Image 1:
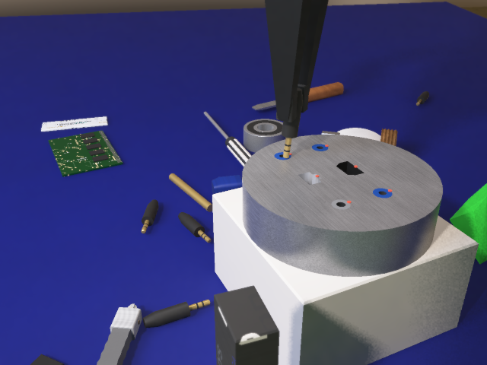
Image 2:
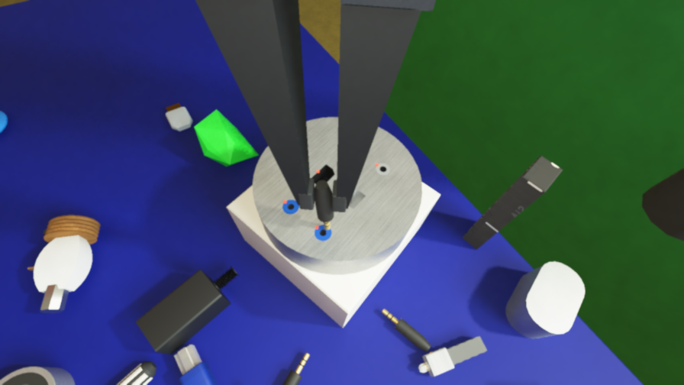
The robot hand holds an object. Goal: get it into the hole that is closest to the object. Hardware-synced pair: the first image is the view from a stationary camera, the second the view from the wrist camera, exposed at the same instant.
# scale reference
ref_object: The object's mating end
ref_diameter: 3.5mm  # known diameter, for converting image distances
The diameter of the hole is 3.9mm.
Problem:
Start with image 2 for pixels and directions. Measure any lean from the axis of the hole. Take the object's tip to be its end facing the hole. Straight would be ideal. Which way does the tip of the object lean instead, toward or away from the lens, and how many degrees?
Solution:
Toward the lens, 5°

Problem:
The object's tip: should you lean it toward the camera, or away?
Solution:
away

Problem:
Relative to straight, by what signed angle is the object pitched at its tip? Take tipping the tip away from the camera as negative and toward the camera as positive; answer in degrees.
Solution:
+5°

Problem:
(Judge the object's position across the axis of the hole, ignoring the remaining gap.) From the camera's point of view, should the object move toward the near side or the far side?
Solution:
Toward the near side.

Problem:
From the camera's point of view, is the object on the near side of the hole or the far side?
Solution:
The far side.

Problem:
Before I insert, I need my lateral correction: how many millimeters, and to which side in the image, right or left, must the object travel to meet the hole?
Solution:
2.3 mm, left

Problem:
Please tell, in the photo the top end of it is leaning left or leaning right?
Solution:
left

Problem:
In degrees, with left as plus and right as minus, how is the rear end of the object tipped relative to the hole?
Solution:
+4°

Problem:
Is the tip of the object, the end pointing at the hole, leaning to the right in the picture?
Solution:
Yes
